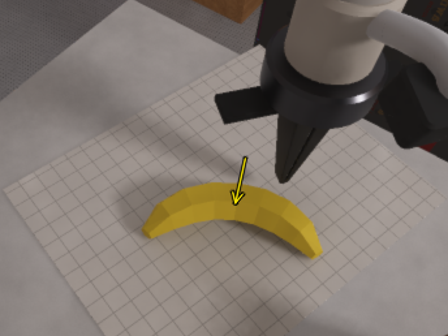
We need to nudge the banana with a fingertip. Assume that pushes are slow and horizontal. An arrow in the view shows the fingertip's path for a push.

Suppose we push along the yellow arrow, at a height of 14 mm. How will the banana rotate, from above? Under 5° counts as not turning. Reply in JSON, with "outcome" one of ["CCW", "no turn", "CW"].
{"outcome": "no turn"}
